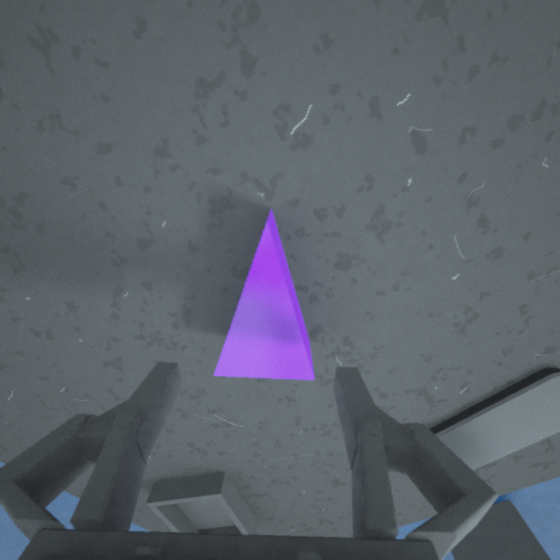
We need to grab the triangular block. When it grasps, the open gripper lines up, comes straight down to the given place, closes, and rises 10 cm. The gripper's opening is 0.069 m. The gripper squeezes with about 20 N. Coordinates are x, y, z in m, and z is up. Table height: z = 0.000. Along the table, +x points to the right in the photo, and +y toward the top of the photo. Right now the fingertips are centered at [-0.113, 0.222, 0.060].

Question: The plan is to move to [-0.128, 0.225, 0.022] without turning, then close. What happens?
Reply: A finger hits the triangular block on the way in.

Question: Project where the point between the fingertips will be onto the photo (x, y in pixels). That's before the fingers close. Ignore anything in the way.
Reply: [237, 321]

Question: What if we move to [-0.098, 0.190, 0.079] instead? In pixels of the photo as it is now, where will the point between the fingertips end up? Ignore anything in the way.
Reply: [291, 464]

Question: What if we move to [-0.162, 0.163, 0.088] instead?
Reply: [148, 519]

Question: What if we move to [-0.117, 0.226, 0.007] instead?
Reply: [259, 306]

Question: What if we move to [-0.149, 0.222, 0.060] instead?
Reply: [177, 375]

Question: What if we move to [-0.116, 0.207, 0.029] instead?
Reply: [259, 354]

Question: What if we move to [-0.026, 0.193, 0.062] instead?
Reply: [437, 424]

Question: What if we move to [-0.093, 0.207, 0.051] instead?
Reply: [300, 385]

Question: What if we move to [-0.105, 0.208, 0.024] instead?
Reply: [278, 346]
